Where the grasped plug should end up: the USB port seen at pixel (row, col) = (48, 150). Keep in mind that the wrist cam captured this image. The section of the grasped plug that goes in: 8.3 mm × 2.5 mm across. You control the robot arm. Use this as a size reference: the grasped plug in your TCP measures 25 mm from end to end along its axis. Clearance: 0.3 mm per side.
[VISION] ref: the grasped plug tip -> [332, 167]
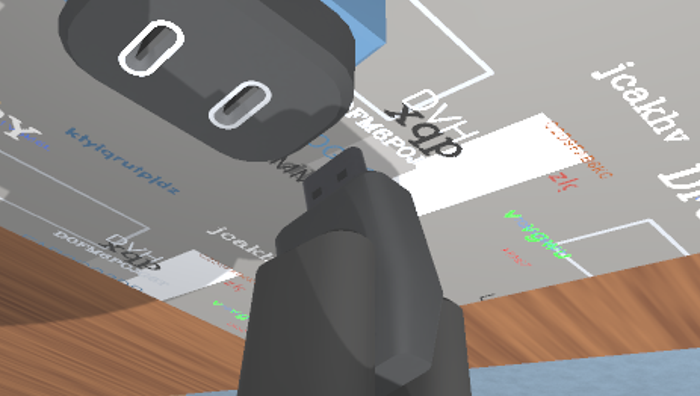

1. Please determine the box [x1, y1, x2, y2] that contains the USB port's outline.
[124, 25, 177, 71]
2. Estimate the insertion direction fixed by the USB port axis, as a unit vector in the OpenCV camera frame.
[0.00, -0.66, 0.75]
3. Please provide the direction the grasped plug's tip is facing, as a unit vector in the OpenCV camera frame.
[-0.21, -0.62, 0.75]
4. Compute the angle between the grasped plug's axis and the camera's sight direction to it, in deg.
48°
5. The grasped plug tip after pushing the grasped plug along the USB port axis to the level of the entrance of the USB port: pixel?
[337, 96]
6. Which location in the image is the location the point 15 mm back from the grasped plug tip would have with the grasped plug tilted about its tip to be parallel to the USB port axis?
[323, 285]
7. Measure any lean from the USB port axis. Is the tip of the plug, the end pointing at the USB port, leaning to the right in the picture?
No
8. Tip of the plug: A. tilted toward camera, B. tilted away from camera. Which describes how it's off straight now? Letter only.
B
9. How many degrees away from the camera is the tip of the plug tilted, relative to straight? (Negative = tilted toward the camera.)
5°
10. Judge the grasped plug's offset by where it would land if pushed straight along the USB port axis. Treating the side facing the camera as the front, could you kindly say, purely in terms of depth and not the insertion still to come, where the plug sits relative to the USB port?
Behind it
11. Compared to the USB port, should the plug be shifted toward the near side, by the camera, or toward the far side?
Toward the near side, 1 mm.
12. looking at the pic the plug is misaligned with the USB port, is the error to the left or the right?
to the right
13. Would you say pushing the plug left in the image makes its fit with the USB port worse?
No
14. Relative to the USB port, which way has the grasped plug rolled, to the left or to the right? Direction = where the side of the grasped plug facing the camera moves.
right
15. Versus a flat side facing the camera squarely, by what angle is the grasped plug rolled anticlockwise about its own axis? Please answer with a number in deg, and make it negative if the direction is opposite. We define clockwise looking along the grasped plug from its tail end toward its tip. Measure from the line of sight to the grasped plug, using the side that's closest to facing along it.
33
